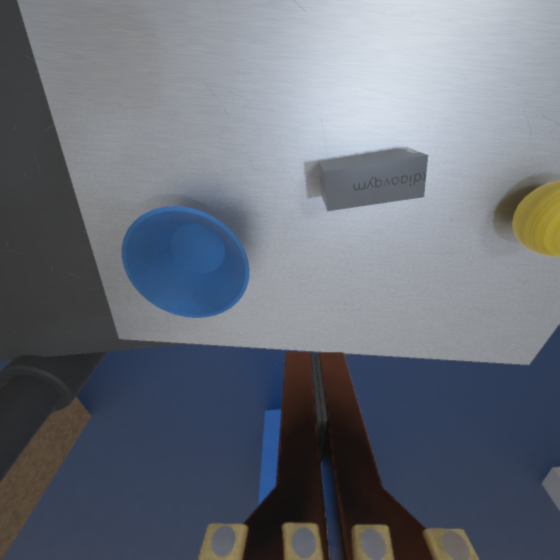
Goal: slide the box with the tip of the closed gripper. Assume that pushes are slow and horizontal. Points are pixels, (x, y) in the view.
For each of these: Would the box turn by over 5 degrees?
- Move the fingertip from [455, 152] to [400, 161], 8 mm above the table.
No
